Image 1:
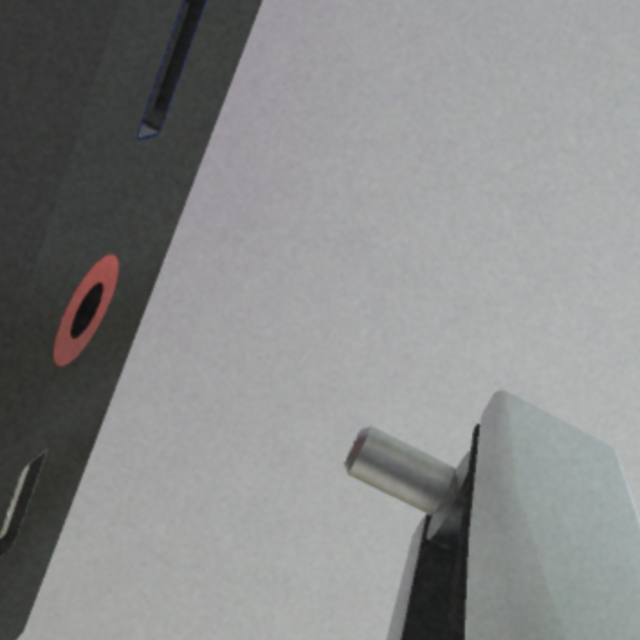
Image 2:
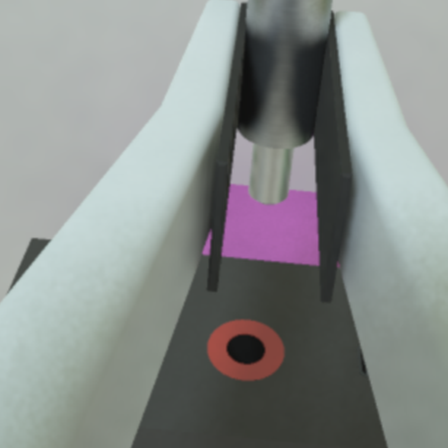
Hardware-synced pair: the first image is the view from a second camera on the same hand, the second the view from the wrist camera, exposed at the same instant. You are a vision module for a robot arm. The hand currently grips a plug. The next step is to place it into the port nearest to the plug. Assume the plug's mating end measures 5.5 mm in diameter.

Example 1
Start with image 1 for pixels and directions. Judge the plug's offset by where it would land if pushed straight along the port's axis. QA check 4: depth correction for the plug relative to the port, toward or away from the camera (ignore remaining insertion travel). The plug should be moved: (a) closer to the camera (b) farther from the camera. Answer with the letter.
a
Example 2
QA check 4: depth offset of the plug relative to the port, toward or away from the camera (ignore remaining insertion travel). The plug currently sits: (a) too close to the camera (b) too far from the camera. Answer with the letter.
b
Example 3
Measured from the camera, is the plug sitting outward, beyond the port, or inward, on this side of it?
Outward
